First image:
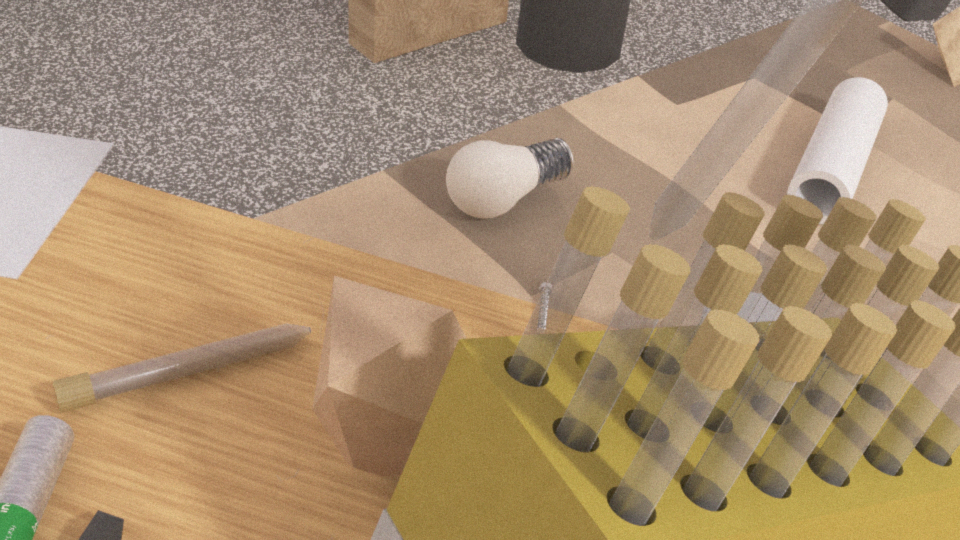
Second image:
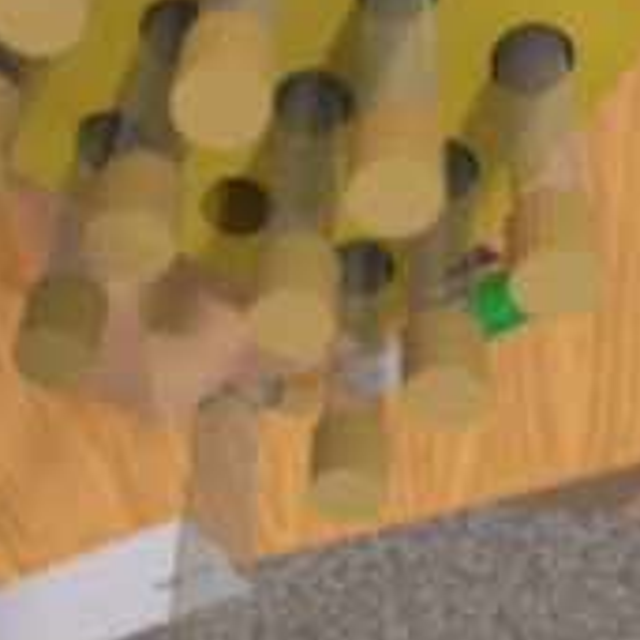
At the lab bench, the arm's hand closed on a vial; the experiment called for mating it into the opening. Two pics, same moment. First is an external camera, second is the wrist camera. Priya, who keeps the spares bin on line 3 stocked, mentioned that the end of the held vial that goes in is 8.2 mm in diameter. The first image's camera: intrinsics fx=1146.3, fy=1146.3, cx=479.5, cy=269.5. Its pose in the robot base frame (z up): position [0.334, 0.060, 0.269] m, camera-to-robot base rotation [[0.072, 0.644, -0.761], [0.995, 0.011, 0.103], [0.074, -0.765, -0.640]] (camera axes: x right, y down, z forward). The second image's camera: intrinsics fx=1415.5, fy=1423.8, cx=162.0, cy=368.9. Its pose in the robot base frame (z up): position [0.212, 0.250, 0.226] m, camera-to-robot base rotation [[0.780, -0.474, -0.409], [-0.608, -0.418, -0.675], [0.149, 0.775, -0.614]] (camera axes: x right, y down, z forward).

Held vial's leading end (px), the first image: x=652, y=237
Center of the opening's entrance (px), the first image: x=596, y=365
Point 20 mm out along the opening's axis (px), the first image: x=630, y=296
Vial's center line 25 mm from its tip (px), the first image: x=719, y=150
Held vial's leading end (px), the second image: x=229, y=388
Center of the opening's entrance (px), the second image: x=237, y=207
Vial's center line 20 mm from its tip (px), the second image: x=221, y=484
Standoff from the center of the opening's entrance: 36.3 mm
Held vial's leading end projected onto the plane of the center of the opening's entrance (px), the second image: x=253, y=214
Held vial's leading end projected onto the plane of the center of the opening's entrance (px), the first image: x=587, y=366

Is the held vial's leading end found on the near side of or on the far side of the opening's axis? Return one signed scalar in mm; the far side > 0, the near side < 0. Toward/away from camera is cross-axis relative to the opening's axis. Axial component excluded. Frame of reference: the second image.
1.0

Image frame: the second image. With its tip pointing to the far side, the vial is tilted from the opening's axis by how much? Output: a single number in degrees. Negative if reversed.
11

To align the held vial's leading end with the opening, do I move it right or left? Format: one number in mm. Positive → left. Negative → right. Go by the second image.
2.4

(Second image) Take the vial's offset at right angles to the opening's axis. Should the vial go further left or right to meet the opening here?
left

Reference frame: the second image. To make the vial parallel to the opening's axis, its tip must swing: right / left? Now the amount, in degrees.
1 deg right
